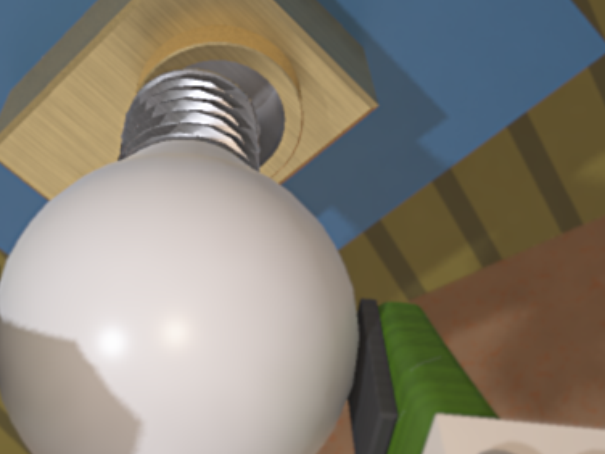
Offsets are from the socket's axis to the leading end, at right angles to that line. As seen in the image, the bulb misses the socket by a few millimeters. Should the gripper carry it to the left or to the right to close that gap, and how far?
To the right, 4.8 mm

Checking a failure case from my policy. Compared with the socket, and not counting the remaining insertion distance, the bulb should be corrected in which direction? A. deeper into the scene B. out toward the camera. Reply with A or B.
A

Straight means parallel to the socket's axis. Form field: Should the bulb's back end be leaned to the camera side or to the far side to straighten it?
The back end should be leaned 3° to the camera side.
